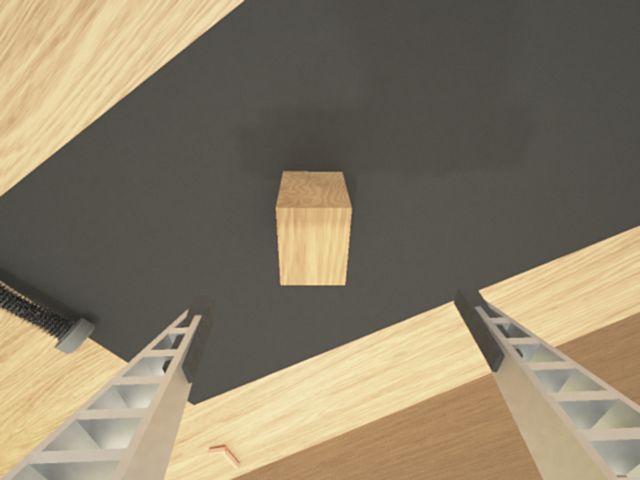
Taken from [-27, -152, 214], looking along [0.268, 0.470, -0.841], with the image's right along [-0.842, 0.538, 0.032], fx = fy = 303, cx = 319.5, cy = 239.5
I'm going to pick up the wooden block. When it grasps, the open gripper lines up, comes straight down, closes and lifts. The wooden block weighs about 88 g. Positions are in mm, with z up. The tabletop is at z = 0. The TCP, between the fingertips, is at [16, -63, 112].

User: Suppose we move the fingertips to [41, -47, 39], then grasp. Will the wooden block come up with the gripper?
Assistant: Yes.

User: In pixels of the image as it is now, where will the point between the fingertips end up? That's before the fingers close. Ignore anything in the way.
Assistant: [310, 254]

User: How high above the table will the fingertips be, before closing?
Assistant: 39 mm
